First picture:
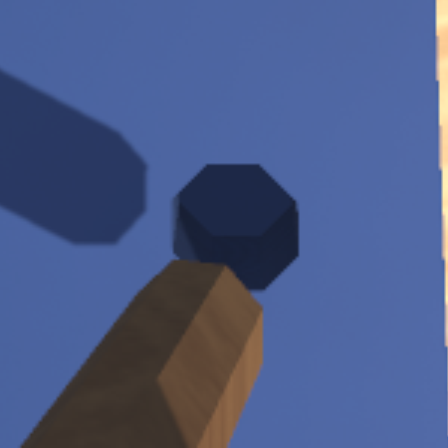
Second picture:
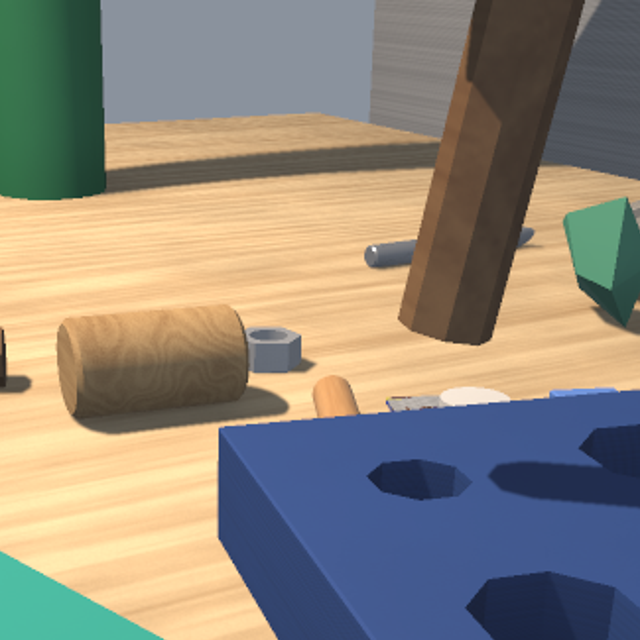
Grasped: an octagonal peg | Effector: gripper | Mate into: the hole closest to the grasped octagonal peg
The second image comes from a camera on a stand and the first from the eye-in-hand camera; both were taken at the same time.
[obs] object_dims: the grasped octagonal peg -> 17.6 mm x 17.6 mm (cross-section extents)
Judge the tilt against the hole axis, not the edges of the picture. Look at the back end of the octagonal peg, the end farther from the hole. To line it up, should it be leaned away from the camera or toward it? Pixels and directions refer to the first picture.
Away
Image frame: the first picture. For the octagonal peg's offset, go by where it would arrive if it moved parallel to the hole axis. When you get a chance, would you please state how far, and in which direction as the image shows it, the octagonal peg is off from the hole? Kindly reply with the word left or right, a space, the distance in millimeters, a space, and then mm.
left 5 mm
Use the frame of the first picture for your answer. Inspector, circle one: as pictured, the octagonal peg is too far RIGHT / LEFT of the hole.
Left
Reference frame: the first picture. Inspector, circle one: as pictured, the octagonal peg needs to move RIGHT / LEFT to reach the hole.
Right
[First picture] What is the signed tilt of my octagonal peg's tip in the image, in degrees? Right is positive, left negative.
10°
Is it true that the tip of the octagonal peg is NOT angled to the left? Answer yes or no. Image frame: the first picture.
yes
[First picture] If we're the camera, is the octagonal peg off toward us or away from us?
away from us
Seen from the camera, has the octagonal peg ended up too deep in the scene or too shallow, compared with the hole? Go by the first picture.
Too deep
